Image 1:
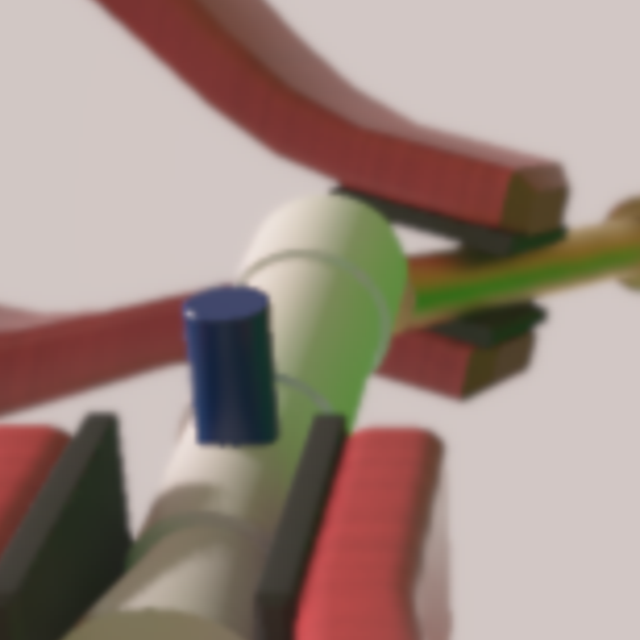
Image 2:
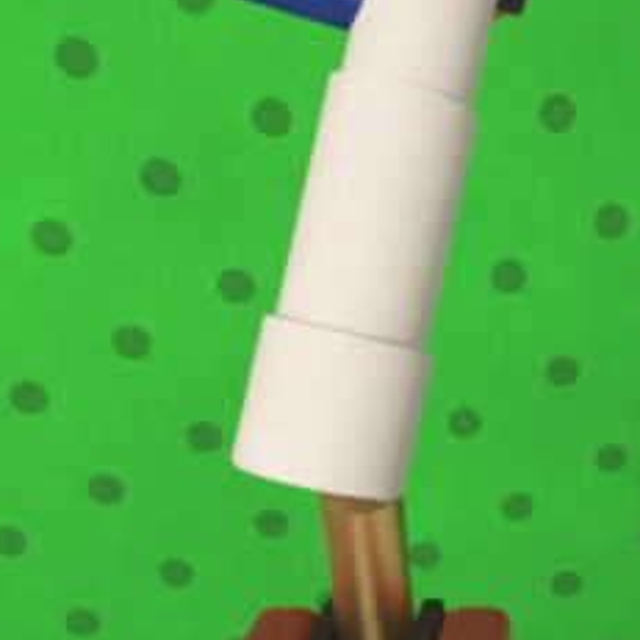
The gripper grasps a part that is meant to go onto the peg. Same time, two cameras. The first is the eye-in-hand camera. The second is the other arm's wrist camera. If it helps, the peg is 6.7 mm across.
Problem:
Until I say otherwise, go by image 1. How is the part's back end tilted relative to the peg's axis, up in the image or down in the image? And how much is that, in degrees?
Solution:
down, 23 deg

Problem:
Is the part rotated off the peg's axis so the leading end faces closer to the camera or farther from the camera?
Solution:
farther

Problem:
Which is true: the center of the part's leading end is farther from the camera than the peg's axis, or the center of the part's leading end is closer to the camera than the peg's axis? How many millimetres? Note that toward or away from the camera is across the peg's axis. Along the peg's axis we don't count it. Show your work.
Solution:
Image 1: leading end at [330, 264], peg at [380, 297]
Image 2: leading end at [317, 480], peg at [360, 492]
Let g be the gap along the axis, d the offset away from image 1's camera, and s the offset downward in image 1
s ≈ -3.6 mm
In image 1 it looks 3.6 mm out along the axis: 0.53 g + 0.85 d + 0.02 s = 3.6
In image 2 it looks 1.4 mm out along the axis: 0.86 g - 0.5 d + 0.08 s = 1.4
Solving: g = 3.3 mm, d = 2.3 mm
Final answer: farther, 2.3 mm
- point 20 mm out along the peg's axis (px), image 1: [239, 326]
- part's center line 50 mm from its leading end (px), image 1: [195, 618]
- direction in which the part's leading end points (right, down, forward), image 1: [-0.03, -0.38, 0.92]
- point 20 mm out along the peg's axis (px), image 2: [332, 259]
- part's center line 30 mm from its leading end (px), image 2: [404, 102]
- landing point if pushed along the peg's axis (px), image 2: [322, 515]
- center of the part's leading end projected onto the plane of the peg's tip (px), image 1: [351, 261]

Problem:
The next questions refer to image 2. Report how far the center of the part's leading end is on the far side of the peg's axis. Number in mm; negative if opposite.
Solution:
-2.8

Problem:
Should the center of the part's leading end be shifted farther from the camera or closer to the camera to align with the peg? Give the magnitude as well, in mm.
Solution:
farther, 2.8 mm
